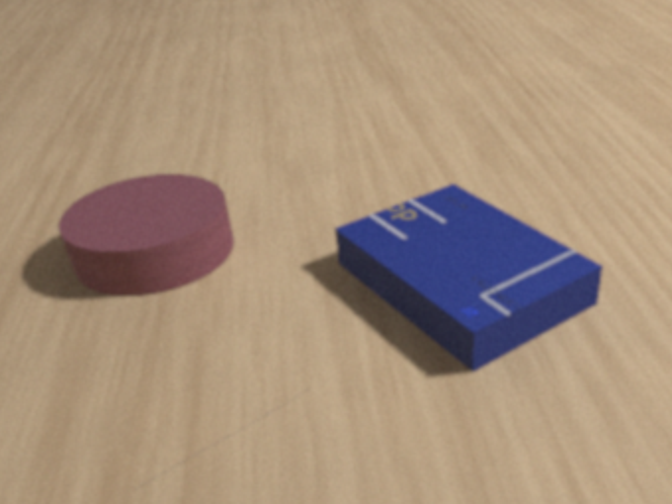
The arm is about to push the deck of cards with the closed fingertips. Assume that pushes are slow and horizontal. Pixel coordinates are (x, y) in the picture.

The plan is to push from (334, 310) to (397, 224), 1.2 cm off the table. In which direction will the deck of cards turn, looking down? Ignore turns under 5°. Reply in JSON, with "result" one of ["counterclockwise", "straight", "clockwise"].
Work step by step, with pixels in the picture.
In the picture, it goes mostly up.
The center of mass is at (462, 265). Projected to the push's height, it's at (462, 257).
The push's line passes left of the center of mass.
Pushing up, left of the center of mass, turns it clockwise.
Answer: {"result": "clockwise"}
